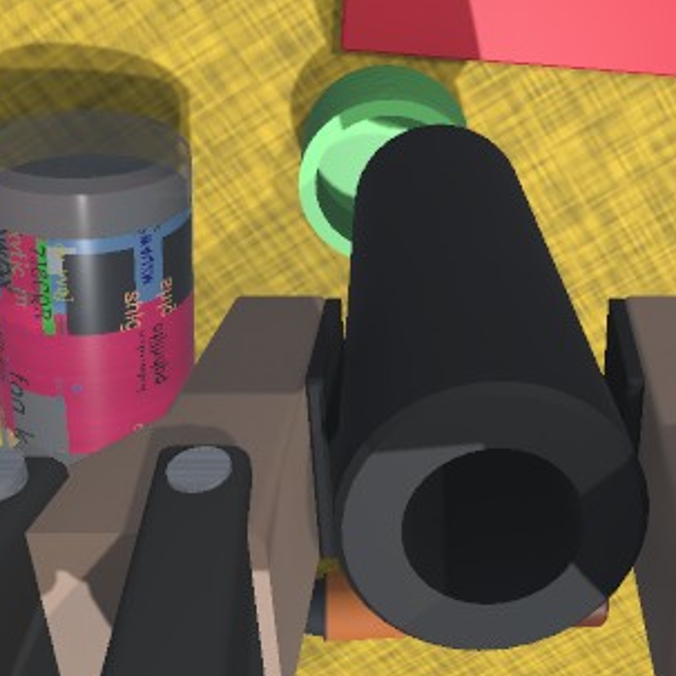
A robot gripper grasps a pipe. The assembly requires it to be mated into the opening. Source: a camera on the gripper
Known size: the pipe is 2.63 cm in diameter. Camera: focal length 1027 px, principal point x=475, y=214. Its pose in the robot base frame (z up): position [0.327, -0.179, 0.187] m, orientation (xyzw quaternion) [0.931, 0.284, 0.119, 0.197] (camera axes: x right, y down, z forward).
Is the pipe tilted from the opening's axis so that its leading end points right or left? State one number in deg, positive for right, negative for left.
1

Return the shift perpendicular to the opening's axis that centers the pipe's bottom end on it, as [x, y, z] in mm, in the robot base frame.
[-2.2, -9.1, 0.0]

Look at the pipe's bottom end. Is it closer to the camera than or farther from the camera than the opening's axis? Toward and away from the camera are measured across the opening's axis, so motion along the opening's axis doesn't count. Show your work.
Leading end at x=438, y=205, opening at x=390, y=185
Gap along the axis ≈ 22.1 mm
Pushed straight in, it lands at x=429, y=152
Its miss has a component of 28.3 px closer to the camera
Scale that way ≈ 5.19 px/mm
Offset = 28.3 / 5.19 = 5.5 mm
Answer: Closer

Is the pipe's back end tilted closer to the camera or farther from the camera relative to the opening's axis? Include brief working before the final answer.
If it were straight, the pipe would be seen about 26° from end-on
It's seen about 19° from end-on
Its back end leans 26 - 19 = 7° closer to the camera, so its leading end points farther from the camera
Answer: Closer

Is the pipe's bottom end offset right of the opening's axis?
Yes

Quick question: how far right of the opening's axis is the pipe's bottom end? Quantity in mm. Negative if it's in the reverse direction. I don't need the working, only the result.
7.6

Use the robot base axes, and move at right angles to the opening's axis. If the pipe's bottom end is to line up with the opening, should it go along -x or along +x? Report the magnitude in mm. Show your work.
Move right ≈ -7.6 mm, along [0.76, 0.65, 0.00]
Move farther from the camera ≈ 5.5 mm, along [0.65, -0.76, 0.00]
x: -7.6 × 0.76 + 5.5 × 0.65 = -2.2 mm
Answer: 2.2 mm -x

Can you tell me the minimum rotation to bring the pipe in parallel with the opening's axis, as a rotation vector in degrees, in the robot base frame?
[5, 5, 0]

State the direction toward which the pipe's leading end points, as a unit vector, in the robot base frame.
[0.08, -0.08, -0.99]

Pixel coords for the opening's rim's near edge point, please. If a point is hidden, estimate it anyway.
x=380, y=116

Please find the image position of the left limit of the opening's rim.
x=316, y=195

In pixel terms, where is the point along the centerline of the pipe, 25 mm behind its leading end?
x=449, y=265

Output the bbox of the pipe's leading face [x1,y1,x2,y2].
[354, 124, 521, 282]

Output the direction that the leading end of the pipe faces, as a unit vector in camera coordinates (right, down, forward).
[-0.09, -0.33, 0.94]

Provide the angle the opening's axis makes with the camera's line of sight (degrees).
24

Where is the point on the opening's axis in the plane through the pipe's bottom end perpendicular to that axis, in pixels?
x=395, y=242

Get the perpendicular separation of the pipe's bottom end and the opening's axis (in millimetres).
9.3
